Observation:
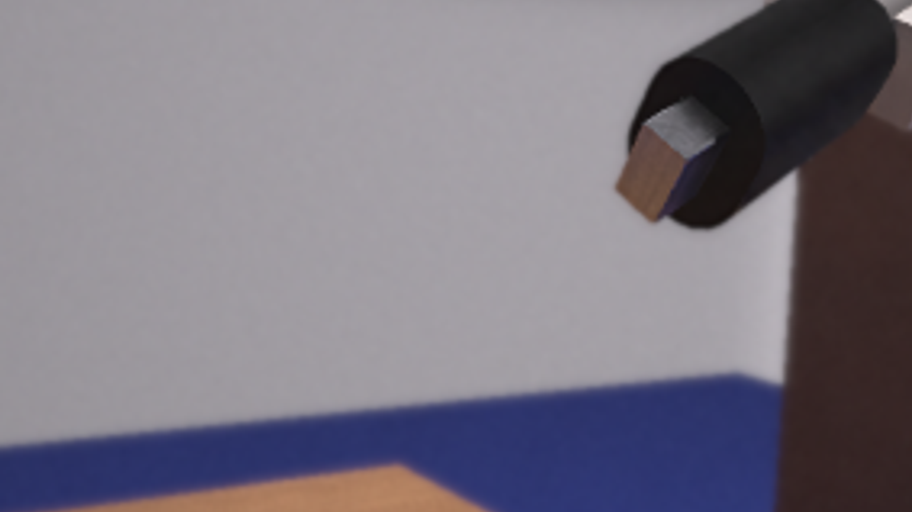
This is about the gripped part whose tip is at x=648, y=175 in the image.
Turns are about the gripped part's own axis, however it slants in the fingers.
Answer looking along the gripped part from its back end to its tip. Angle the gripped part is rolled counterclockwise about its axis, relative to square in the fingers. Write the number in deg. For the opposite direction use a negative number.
+14
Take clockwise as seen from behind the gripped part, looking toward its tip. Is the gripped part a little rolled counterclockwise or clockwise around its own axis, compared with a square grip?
Counterclockwise
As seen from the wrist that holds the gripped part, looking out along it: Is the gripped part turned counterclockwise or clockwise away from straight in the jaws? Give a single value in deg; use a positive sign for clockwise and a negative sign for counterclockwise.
-14
